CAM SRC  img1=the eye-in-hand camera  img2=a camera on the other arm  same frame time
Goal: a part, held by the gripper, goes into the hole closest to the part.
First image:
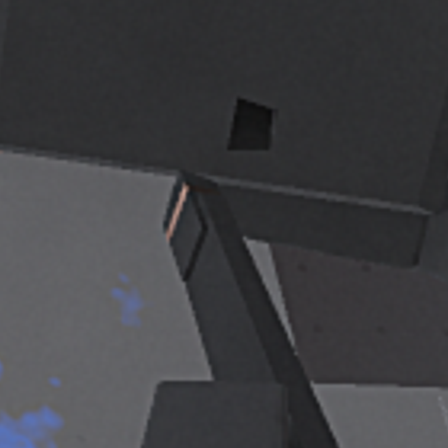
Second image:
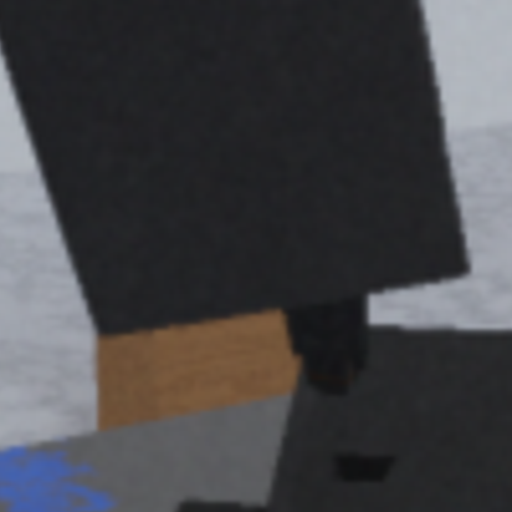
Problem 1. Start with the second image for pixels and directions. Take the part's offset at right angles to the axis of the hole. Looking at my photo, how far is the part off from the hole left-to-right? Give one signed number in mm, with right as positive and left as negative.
-2 mm
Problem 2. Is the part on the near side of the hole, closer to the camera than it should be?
No
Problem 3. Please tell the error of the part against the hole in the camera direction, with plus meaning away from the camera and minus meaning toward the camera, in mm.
+5 mm
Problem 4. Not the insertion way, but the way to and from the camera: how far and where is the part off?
5 mm too far from the camera
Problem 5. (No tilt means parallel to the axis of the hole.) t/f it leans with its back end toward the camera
true
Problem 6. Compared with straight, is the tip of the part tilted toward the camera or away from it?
The tip is tilted 19° away from the camera.
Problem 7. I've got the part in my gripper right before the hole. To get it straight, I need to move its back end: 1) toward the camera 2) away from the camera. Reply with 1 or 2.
2
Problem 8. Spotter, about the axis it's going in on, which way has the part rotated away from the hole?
Clockwise
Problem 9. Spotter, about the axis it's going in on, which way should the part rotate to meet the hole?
Counterclockwise
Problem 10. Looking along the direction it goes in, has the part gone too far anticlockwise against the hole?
No
